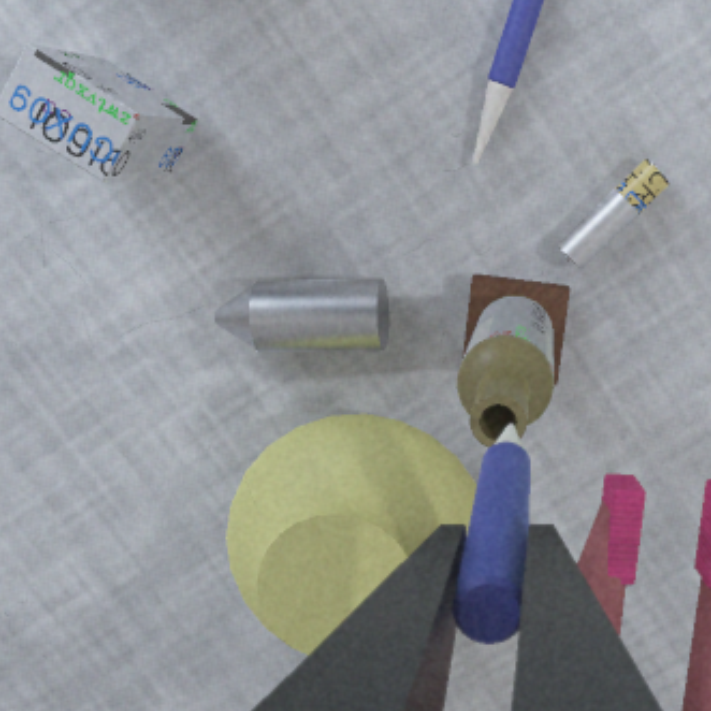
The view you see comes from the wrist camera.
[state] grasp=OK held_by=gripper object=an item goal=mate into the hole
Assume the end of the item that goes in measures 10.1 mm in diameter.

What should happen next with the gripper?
Shift the item 3.6 mm left and 1.7 mm away from the camera. Then guide it straight in.
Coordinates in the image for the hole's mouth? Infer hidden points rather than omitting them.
[498, 422]
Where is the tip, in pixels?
[510, 427]
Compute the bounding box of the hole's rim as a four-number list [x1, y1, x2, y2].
[479, 404, 517, 440]
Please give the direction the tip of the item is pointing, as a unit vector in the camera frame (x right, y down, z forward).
[-0.02, -0.18, 0.98]
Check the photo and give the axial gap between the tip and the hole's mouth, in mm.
8.8 mm
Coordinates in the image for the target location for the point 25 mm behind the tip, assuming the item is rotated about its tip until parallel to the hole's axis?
[506, 457]
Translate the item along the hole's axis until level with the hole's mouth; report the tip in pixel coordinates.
[512, 418]
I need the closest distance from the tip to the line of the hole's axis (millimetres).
4.0 mm
